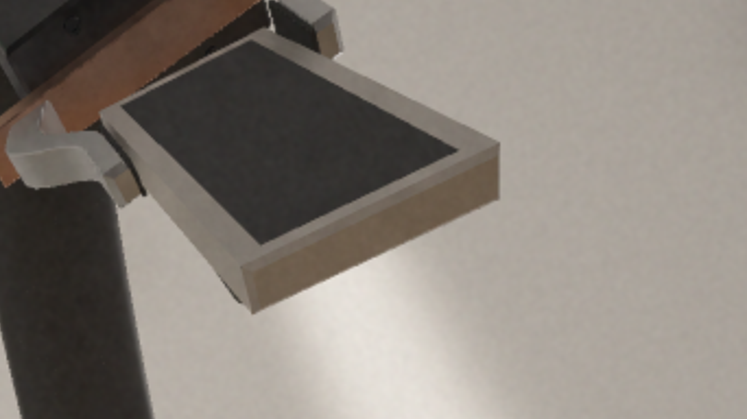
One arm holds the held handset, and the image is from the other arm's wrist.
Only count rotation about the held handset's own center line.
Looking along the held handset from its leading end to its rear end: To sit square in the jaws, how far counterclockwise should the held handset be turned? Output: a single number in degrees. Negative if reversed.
9
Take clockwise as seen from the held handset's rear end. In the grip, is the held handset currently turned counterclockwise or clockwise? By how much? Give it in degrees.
9° counterclockwise
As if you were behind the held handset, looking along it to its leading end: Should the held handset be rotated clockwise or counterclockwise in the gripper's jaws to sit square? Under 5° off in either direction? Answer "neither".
clockwise
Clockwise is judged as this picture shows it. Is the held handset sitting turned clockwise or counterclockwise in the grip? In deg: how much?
9° clockwise
